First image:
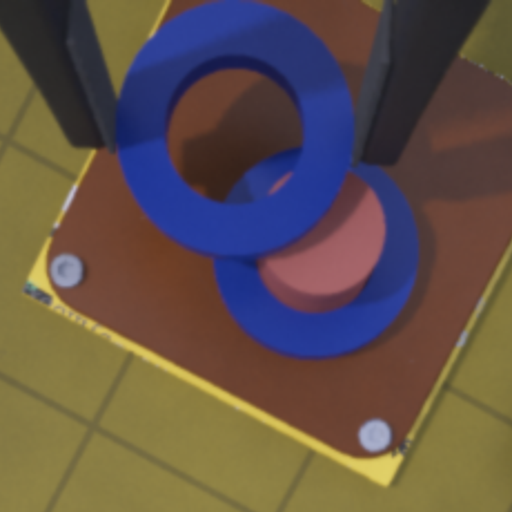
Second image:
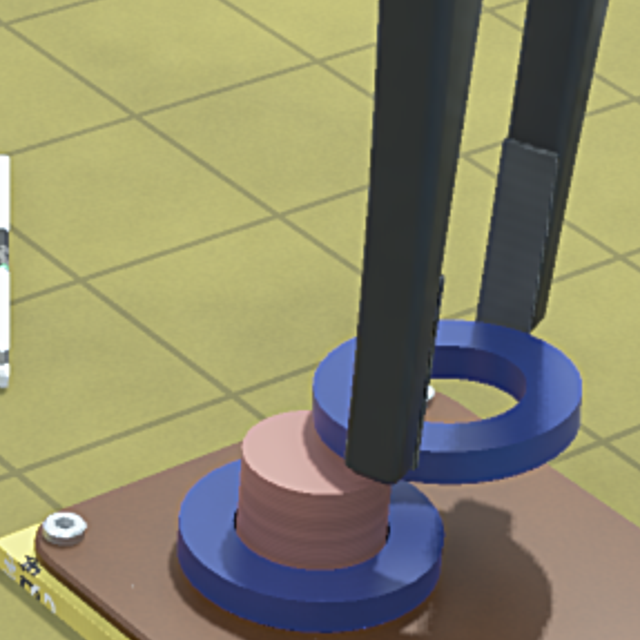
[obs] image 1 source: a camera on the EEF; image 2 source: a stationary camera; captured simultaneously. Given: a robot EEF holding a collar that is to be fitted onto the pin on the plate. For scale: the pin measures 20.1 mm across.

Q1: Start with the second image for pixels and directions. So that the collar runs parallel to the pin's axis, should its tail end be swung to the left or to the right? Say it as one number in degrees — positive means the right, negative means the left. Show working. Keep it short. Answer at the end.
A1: Lower end at (446, 417)
10 mm back along its center line: (448, 351)
If it were straight, that would be at (454, 353)
The difference has a component of 6.2 px to the left
At about 7.62 px/mm, that's 6.2 / 7.62 = 0.8 mm
Its tail end leans asin(0.8 / 10) = 5° that way, so its lower end points to the right
Final answer: 5
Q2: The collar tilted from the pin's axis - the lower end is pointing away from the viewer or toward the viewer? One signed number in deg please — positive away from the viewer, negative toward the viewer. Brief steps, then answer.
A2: Lower end at (446, 417)
10 mm back along its center line: (448, 351)
If it were straight, that would be at (454, 353)
The difference has a component of 1.7 px away from the viewer
At about 3.96 px/mm, that's 1.7 / 3.96 = 0.4 mm
Its tail end leans asin(0.4 / 10) = 2° that way, so its lower end points toward the viewer
Final answer: -2
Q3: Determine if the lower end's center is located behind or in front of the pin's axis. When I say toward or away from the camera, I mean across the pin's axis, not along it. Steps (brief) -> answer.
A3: The second image: lower end at (446, 417), pin at (318, 451)
The first image: lower end at (235, 141), pin at (321, 229)
Let g be the gap along the axis, d the offset away from the second image's camera, and s the offset to the right in the second image
s ≈ 16.4 mm
In the second image it looks 6.0 mm out along the axis: 0.84 g + 0.54 d - 0.01 s = 6.0
In the first image it looks -16.3 mm across the axis (right is positive): -0.83 d - 0.55 s = -16.3
Solving: g = 1.7 mm, d = 8.8 mm
Final answer: Behind
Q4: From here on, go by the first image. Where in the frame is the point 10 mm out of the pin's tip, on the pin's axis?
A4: (327, 207)
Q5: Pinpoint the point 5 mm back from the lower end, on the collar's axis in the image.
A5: (234, 130)
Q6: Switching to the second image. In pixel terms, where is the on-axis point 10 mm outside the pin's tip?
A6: (324, 386)
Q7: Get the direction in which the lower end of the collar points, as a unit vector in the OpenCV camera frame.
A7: [0.02, 0.81, 0.58]
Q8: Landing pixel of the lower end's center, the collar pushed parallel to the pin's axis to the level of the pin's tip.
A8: (445, 428)
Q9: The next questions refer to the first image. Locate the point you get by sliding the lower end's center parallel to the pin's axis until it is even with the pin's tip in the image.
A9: (235, 146)
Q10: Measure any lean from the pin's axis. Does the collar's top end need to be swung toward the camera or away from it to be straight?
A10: The top end needs to be swung away from the camera.
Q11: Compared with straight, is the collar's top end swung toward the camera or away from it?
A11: The top end is swung toward the camera.
